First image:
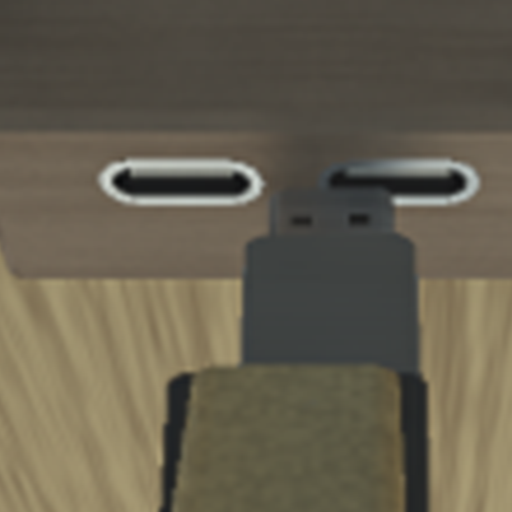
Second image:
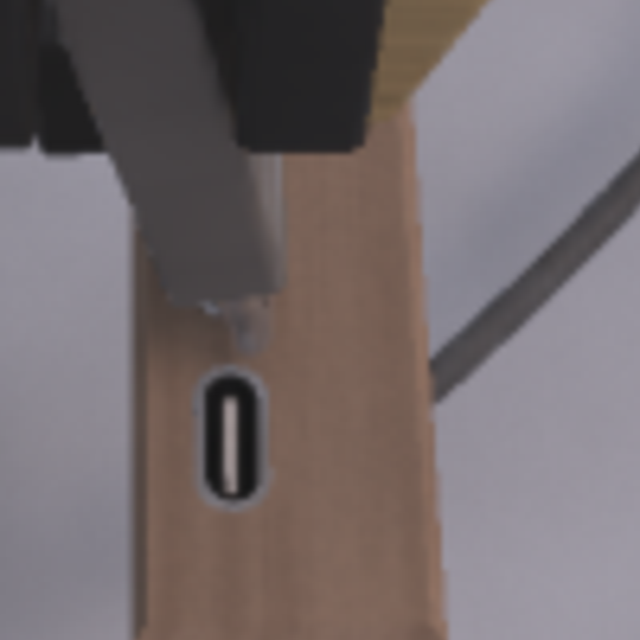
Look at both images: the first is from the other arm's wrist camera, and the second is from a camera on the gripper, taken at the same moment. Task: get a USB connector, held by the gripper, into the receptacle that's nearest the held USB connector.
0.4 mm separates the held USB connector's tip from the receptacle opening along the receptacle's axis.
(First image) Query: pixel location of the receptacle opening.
[398, 182]
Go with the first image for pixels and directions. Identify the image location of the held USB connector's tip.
[331, 201]
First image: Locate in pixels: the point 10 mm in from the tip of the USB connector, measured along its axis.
[331, 308]
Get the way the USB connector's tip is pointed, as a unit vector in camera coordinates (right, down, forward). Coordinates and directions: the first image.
[-0.02, -0.80, 0.60]
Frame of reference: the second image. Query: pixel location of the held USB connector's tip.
[252, 302]
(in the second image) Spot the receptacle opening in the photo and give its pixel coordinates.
[228, 250]
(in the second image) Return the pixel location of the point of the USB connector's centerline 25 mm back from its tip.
[155, 26]
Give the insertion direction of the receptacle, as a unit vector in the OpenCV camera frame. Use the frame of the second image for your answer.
[0.00, 0.43, 0.91]
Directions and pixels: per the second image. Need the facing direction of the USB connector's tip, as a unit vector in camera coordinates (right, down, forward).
[0.25, 0.43, 0.87]
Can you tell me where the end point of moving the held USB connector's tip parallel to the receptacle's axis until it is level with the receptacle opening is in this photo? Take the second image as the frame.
[252, 306]
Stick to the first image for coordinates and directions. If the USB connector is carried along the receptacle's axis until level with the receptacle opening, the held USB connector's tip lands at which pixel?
[331, 195]
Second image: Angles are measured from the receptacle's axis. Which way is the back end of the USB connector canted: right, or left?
It's canted left.
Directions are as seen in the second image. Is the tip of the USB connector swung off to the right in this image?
Yes.
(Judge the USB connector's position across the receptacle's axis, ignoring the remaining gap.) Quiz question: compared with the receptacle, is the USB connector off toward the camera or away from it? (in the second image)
Toward it
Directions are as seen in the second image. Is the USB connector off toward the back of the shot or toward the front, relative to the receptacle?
Toward the front
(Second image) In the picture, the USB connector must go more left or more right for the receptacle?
More left
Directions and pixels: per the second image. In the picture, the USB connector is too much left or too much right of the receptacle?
Too much right
